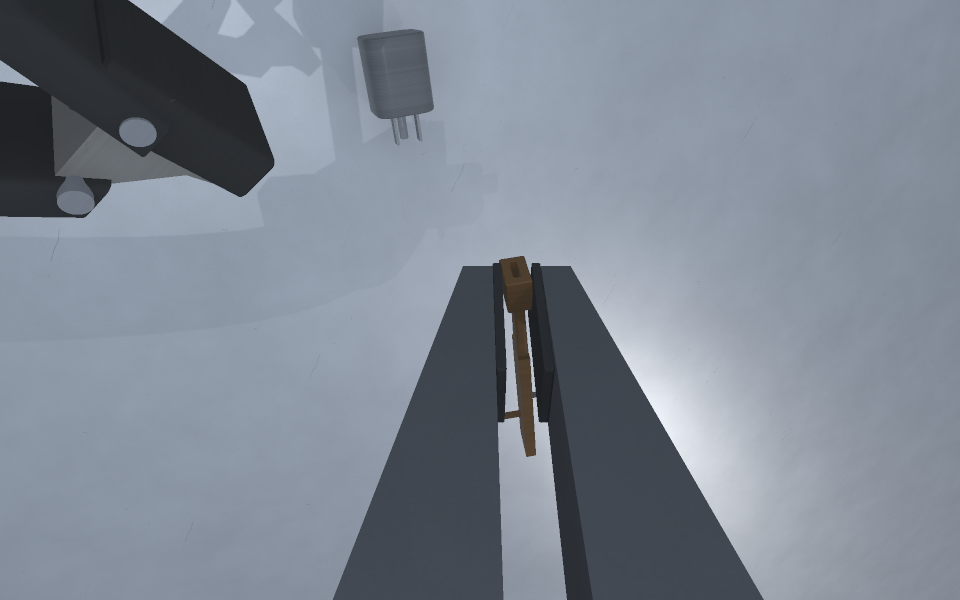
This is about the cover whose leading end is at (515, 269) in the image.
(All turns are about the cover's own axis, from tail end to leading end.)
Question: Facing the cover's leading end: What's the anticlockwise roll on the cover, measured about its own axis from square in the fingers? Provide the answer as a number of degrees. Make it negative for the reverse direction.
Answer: 8
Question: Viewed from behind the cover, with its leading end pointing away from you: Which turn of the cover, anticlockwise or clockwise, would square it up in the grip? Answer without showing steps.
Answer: anticlockwise
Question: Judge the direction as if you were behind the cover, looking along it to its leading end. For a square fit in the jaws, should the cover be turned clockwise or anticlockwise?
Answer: anticlockwise
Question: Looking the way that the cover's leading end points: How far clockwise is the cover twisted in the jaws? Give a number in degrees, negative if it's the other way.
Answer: 8
